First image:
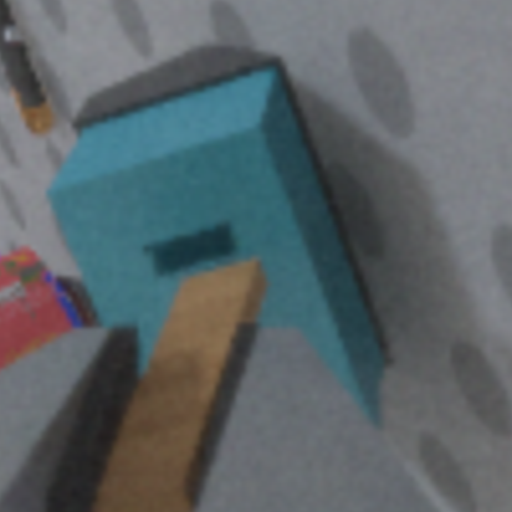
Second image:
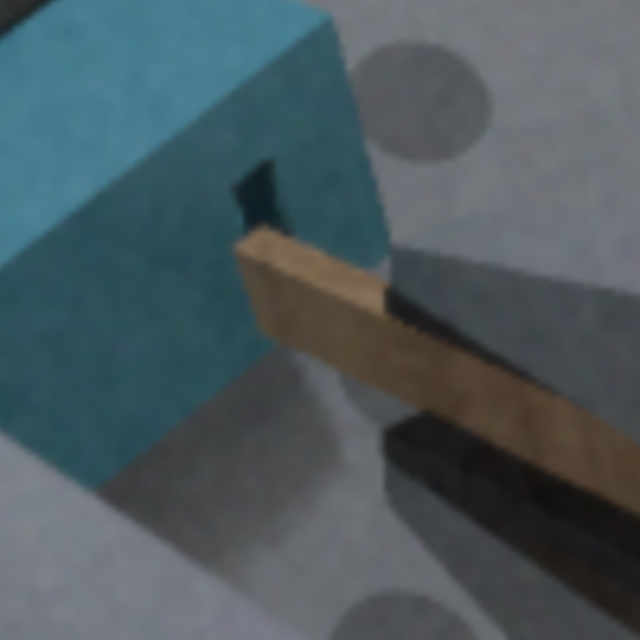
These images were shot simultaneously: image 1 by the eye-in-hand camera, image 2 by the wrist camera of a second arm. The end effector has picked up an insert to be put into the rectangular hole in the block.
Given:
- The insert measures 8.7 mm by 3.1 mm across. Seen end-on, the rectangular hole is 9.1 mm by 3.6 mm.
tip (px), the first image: x=225, y=281
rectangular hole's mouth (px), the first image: x=193, y=251
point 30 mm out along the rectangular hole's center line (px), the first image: x=153, y=369
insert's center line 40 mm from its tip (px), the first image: x=154, y=475
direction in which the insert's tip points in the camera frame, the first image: [0.05, -0.40, 0.91]
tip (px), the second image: x=261, y=280
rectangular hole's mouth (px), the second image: x=265, y=219
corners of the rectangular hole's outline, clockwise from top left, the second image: x=236, y=186, x=269, y=161, x=294, y=250, x=262, y=275
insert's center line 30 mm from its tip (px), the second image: x=542, y=408
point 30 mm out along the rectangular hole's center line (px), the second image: x=557, y=354
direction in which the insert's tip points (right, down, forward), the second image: [-0.49, -0.30, 0.82]
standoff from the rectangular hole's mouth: 2.3 mm
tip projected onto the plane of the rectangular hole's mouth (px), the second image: x=240, y=270
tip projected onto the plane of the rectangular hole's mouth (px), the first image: x=228, y=273
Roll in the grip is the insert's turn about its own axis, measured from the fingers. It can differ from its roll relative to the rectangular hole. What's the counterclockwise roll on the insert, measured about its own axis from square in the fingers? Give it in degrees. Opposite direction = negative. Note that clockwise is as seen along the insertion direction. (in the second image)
18
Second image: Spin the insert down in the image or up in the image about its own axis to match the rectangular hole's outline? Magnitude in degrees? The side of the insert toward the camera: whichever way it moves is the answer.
0 deg
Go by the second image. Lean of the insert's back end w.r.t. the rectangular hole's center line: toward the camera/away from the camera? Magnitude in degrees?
toward, 4 deg
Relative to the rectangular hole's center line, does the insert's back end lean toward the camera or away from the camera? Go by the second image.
toward
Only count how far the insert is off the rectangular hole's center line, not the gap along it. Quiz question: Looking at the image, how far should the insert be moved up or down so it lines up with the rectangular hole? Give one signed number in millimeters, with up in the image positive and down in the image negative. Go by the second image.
+4.5 mm
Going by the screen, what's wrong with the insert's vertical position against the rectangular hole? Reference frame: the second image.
It's low
